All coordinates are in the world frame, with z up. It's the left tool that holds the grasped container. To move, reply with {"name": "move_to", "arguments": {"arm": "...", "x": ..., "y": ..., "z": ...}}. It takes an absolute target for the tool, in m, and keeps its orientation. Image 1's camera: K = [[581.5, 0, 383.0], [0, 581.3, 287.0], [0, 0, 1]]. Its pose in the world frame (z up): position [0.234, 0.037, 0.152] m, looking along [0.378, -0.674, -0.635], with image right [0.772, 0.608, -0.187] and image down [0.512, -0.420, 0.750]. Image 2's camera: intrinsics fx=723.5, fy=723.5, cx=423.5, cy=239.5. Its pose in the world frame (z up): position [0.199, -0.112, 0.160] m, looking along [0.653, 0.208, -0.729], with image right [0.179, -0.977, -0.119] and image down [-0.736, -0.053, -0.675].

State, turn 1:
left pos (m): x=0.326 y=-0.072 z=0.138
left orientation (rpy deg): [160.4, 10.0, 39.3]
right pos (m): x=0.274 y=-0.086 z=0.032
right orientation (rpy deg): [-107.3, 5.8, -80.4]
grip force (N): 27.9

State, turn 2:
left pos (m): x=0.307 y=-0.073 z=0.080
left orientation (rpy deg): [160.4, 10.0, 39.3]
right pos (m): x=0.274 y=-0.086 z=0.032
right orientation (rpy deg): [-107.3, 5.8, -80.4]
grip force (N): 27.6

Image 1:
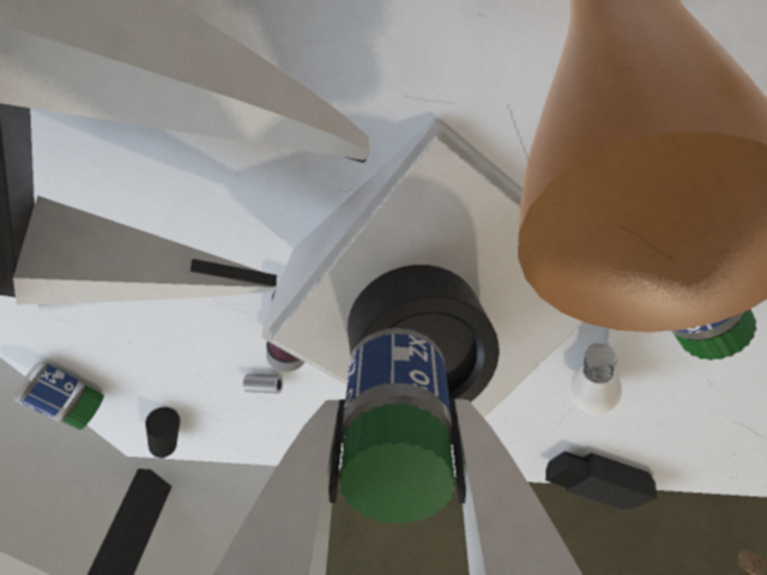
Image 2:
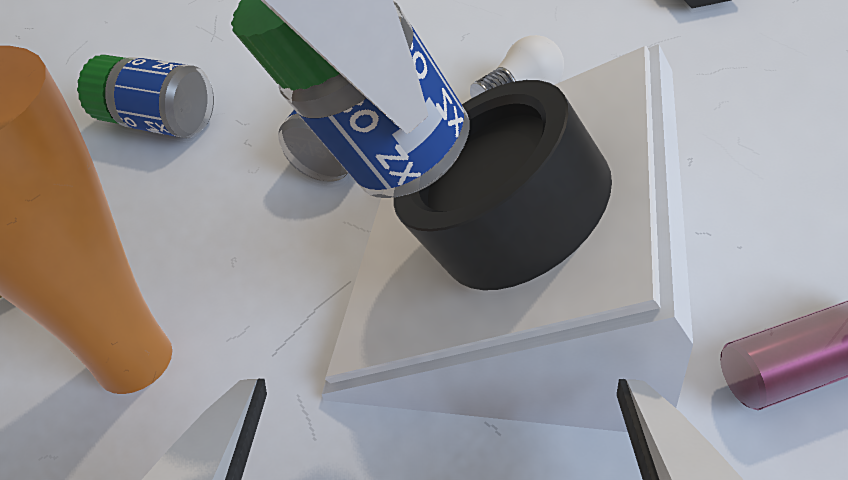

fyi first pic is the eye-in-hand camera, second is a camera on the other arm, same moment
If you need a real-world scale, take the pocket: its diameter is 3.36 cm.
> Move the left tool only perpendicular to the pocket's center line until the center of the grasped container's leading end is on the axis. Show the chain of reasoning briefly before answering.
Now at x=0.307 y=-0.073 z=0.080
Move by x=0.017 y=-0.001 z=0.001
x: 0.307 + 0.017 = 0.324
y: -0.073 - 0.001 = -0.074
z: 0.080 + 0.001 = 0.081
So: {"name": "move_to", "arguments": {"arm": "left", "x": 0.324, "y": -0.074, "z": 0.081}}
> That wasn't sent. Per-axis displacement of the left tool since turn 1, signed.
x=-0.019 y=-0.001 z=-0.058
